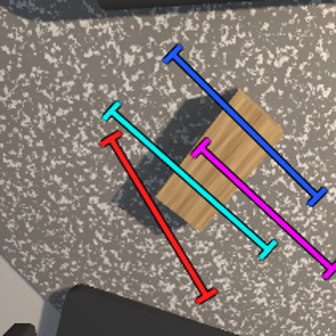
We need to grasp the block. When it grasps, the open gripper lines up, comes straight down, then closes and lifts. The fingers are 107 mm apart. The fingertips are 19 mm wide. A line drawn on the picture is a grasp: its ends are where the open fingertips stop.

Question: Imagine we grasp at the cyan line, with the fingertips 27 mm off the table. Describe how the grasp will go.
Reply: The fingers miss it, and close on air.
